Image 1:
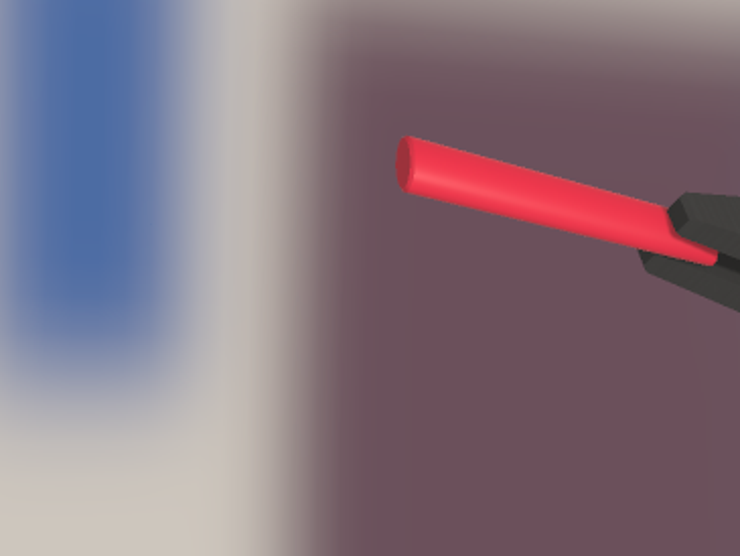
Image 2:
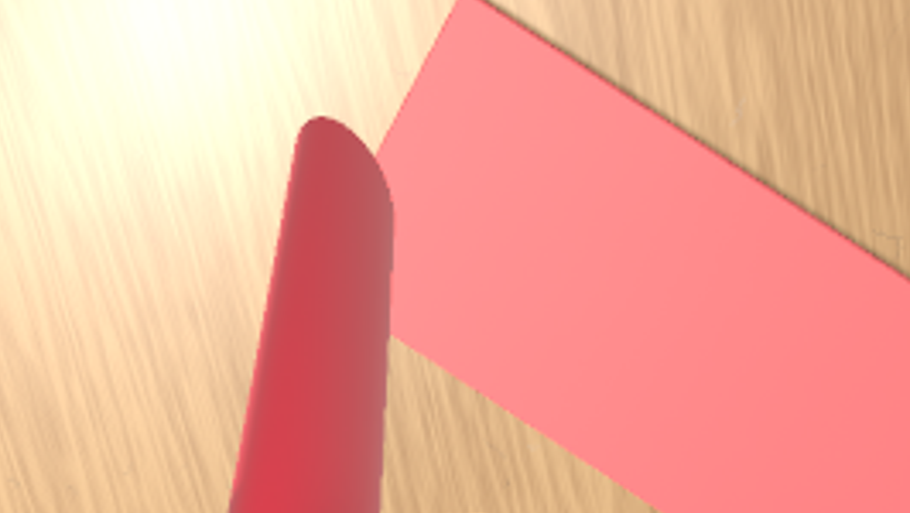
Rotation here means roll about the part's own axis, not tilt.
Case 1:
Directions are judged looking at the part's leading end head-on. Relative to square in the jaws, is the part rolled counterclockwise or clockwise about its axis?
clockwise

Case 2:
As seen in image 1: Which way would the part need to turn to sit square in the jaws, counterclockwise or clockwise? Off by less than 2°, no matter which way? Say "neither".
counterclockwise
